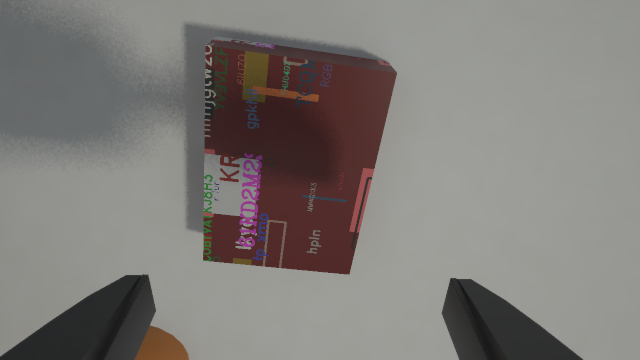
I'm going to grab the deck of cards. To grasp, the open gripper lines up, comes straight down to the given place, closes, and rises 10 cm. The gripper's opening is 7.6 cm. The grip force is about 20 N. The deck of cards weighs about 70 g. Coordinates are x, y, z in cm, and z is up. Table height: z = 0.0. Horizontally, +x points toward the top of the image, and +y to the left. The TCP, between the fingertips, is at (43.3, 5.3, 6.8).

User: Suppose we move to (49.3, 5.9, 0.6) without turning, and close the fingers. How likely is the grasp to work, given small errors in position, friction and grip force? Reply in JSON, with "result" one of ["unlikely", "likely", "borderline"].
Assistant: {"result": "unlikely"}

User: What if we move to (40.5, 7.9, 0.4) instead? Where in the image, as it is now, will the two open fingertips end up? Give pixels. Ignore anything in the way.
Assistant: (156, 235) and (333, 238)

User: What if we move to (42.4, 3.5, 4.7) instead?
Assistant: (240, 264) and (478, 267)

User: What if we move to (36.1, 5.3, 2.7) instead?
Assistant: (218, 349) and (392, 349)

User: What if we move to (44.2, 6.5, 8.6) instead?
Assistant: (57, 326) and (423, 328)

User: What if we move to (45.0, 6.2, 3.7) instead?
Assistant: (146, 177) and (395, 182)

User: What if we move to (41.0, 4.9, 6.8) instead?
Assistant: (184, 351) and (448, 353)
